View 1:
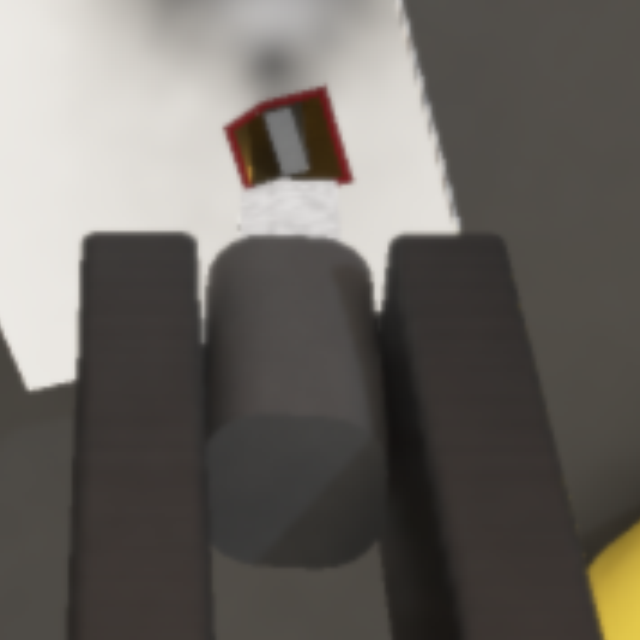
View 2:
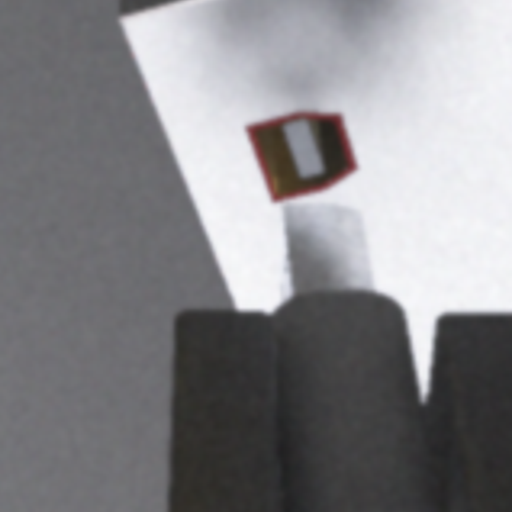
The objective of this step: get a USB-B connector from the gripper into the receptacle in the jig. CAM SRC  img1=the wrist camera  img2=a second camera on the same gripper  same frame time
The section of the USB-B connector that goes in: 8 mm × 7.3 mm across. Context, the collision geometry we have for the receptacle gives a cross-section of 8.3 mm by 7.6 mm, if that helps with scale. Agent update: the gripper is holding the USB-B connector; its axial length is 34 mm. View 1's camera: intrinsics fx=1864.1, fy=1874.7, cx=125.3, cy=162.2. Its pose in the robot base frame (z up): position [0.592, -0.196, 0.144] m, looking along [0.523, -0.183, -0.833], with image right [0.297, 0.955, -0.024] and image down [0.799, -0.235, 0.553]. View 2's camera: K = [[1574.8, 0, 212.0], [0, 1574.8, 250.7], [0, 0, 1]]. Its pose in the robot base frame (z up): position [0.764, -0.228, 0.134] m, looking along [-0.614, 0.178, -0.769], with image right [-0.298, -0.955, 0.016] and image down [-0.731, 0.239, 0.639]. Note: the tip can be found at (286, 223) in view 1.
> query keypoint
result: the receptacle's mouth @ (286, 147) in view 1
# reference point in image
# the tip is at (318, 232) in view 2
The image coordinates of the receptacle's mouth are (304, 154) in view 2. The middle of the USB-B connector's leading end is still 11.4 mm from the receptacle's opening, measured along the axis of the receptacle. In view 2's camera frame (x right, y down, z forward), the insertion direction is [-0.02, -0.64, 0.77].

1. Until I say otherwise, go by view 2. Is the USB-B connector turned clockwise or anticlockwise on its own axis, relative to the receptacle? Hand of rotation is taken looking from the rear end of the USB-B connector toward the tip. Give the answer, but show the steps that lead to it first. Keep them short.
Across its tip, its midline runs from (278, 233) to (359, 230)
Matched to the receptacle, that would run from (279, 242) to (358, 222)
So it's rolled about 18° clockwise
Final answer: Clockwise
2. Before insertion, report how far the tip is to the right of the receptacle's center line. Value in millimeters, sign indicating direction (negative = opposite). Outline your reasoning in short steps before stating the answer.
Tip at (318, 232), receptacle at (304, 154)
Gap along the axis ≈ 11.4 mm
Pushed straight in, it lands at (310, 156)
Its miss has a component of 5.9 px to the right
Scale that way ≈ 10.56 px/mm
Offset = 5.9 / 10.56 = 0.6 mm
Final answer: 0.6
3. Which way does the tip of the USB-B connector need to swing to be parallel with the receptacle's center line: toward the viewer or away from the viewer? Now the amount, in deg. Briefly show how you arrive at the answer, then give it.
If it were straight, the USB-B connector would be seen about 39° from end-on
It's seen about 46° from end-on
Its rear end leans 46 - 39 = 7° away from the viewer, so its tip points toward the viewer
Final answer: 7° away
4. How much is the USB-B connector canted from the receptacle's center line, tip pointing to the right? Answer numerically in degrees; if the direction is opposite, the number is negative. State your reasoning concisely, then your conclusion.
Tip at (318, 232)
20 mm back along its center line: (344, 409)
If it were straight, that would be at (335, 390)
The difference has a component of 7.0 px to the right
At about 12.51 px/mm, that's 7.0 / 12.51 = 0.6 mm
Its rear end leans asin(0.6 / 20) = 2° that way, so its tip points to the left
Final answer: -2
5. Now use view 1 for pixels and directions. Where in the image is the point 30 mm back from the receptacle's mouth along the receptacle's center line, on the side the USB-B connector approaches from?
(307, 383)
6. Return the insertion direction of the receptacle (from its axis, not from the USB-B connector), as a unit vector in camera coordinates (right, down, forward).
[0.02, -0.55, 0.83]
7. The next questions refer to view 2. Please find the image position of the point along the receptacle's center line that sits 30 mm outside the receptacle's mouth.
(327, 375)
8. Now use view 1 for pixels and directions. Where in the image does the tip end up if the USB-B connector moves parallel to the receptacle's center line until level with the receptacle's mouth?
(279, 144)
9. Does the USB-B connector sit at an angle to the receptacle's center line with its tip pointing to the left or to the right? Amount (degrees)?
2° right
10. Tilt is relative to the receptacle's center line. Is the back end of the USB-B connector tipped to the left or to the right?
left
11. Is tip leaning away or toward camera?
away
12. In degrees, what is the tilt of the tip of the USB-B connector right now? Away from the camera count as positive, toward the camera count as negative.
+7°
